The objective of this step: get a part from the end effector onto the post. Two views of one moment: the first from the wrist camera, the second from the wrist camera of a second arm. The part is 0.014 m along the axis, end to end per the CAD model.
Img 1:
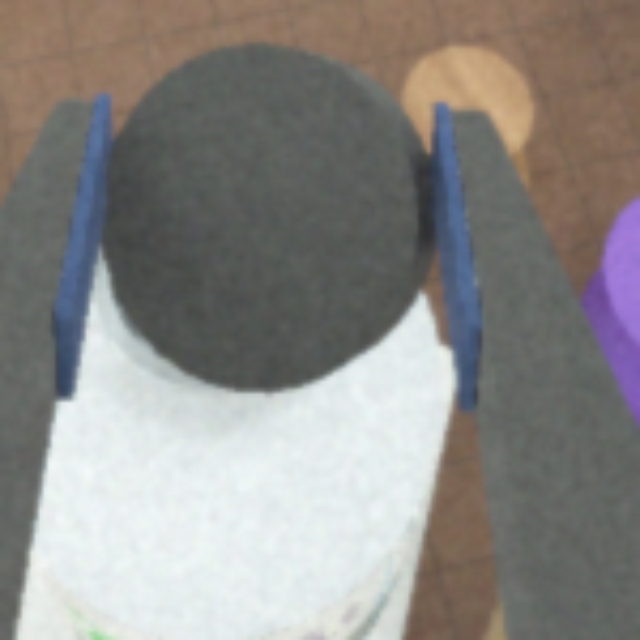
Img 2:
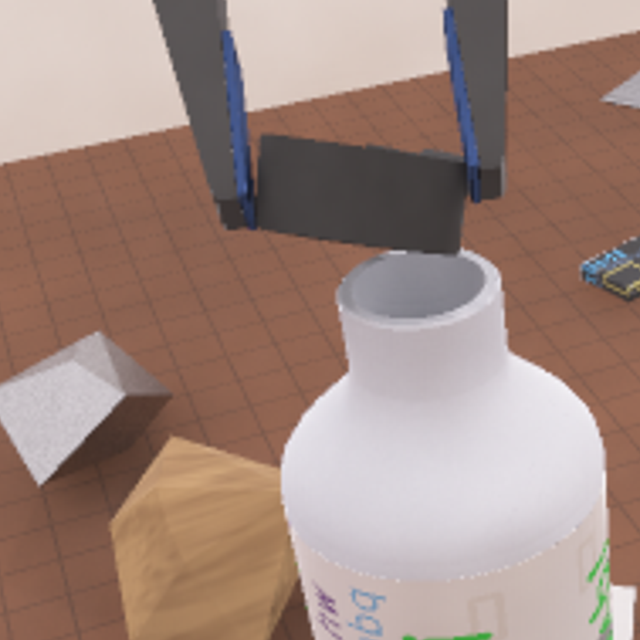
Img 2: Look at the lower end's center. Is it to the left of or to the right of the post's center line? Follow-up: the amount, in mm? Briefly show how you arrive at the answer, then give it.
Lower end at (357, 240), post at (418, 283)
Gap along the axis ≈ 9.8 mm
Pushed straight on, it lands at (366, 297)
Its miss has a component of 53.5 px to the left
Scale that way ≈ 6.42 px/mm
Offset = 53.5 / 6.42 = 8.3 mm
So: left, 8.3 mm
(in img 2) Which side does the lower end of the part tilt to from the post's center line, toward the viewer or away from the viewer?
toward
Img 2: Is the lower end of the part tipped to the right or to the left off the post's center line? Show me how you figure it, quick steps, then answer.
Lower end at (357, 240)
10 mm back along its center line: (364, 173)
If it were straight, that would be at (347, 179)
The difference has a component of 17.3 px to the right
At about 6.79 px/mm, that's 17.3 / 6.79 = 2.5 mm
Its upper end leans asin(2.5 / 10) = 14° that way, so its lower end points to the left
So: left
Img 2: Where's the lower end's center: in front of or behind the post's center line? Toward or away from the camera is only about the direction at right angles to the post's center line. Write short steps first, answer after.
Img 2: lower end at (357, 240), post at (418, 283)
Img 1: lower end at (288, 207), post at (208, 263)
Let g be the gap along the axis, d the offset away from img 2's camera, and s the offset to the right in img 2
s ≈ -8.3 mm
In img 2 it looks 7.4 mm out along the axis: 0.87 g + 0.49 d + 0.01 s = 7.4
In img 1 it looks 4.8 mm out along the axis: 0.35 g - 0.93 d + 0.09 s = 4.8
Solving: g = 9.9 mm, d = -2.3 mm
So: in front
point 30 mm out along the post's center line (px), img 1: (201, 139)
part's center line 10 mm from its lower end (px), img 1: (263, 211)
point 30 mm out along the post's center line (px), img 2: (393, 100)
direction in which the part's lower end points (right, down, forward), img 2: [-0.14, 0.96, 0.22]
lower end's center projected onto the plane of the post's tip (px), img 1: (287, 244)
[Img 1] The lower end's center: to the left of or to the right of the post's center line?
right
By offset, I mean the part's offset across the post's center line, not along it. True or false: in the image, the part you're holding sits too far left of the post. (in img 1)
False
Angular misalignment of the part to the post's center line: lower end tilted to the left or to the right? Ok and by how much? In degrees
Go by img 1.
right, 15°
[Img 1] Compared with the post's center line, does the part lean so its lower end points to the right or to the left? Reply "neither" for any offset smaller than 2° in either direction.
right
